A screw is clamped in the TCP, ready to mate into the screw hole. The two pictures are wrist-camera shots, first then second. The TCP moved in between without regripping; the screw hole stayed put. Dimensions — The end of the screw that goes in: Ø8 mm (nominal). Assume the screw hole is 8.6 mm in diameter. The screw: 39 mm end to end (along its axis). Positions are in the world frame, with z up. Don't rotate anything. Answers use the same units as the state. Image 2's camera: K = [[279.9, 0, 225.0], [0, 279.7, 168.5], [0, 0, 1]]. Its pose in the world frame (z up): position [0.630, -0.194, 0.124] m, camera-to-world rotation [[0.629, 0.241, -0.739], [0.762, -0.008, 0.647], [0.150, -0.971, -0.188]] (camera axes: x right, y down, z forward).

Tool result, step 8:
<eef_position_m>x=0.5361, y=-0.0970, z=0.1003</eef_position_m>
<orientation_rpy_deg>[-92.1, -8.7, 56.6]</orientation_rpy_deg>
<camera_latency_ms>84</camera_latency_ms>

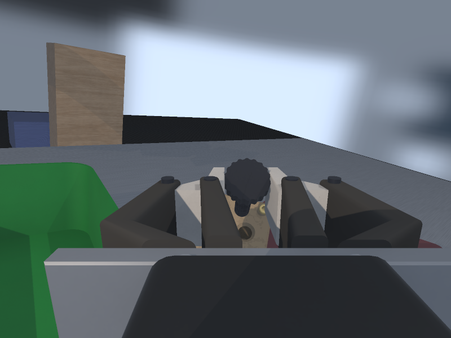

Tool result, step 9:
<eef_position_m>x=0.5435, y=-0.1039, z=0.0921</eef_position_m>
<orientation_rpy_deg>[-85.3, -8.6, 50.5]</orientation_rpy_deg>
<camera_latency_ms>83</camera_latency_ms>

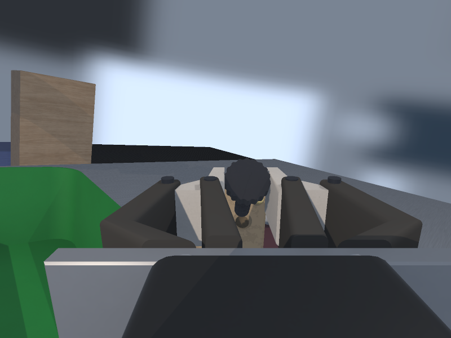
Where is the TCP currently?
x=0.5435, y=-0.1039, z=0.0921
